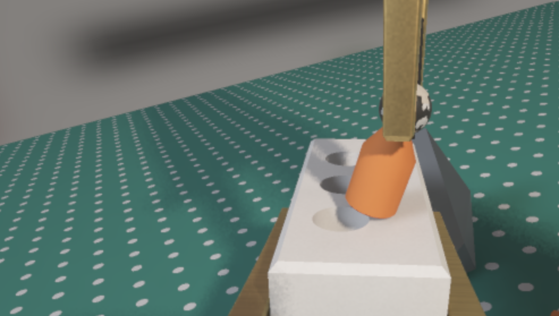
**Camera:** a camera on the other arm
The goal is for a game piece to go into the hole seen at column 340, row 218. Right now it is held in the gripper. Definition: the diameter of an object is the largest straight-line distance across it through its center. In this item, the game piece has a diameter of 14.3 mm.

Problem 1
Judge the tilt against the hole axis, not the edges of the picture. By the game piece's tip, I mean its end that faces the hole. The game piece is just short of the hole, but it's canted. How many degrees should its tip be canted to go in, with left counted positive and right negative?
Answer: -16°

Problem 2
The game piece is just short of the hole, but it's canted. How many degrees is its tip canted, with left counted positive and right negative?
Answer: +16°

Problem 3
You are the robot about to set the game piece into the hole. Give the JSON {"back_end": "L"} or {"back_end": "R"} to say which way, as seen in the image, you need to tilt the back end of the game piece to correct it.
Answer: {"back_end": "L"}

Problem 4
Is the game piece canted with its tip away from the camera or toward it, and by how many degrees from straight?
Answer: Tip away from the camera, 4°

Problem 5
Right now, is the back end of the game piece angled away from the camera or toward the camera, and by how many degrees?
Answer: Toward the camera, 4 degrees

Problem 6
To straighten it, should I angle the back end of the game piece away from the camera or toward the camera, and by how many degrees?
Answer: Away from the camera, 4 degrees

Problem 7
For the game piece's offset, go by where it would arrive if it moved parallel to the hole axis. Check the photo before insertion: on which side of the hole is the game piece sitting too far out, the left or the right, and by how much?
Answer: The right, 8 mm

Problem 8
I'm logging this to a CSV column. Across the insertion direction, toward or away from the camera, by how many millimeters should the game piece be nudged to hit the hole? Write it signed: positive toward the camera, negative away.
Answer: 4

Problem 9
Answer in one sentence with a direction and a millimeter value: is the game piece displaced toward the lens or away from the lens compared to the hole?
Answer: It is displaced 4 mm away from the lens.
